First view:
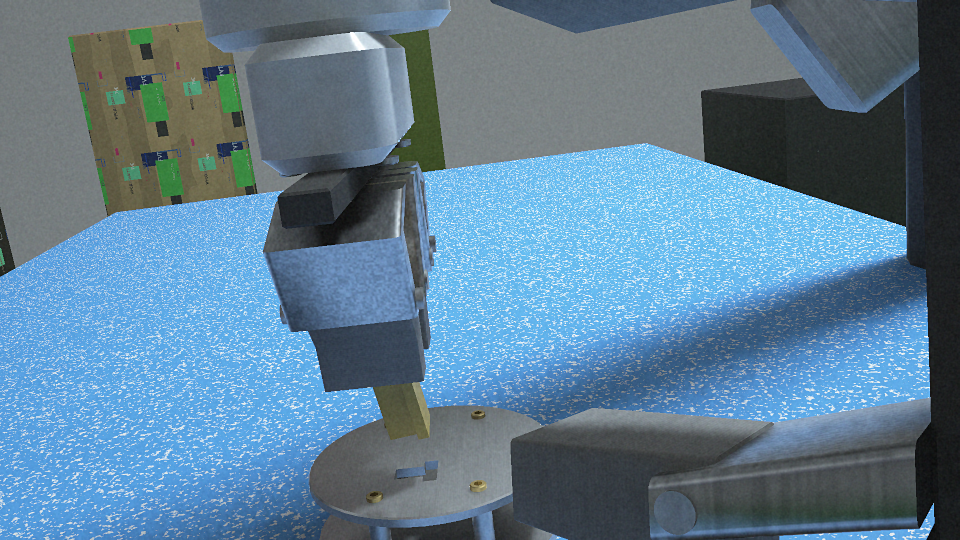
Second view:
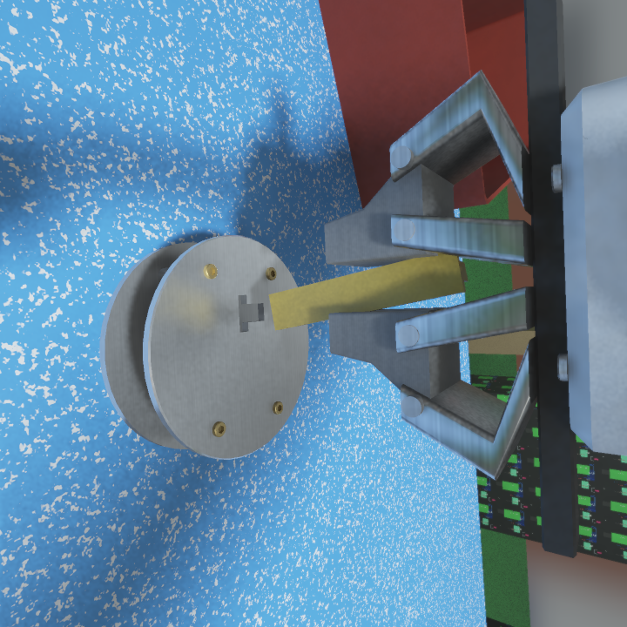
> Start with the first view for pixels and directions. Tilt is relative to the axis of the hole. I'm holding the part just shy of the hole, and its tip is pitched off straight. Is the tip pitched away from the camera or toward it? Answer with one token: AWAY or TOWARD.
AWAY
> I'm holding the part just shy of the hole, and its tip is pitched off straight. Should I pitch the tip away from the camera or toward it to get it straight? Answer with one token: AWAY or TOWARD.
TOWARD
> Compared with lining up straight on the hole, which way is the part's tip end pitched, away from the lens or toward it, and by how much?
Away from the lens, 8°
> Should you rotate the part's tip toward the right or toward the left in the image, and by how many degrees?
Toward the left, 9°
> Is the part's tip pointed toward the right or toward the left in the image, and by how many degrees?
Toward the right, 9°
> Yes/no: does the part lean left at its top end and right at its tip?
yes
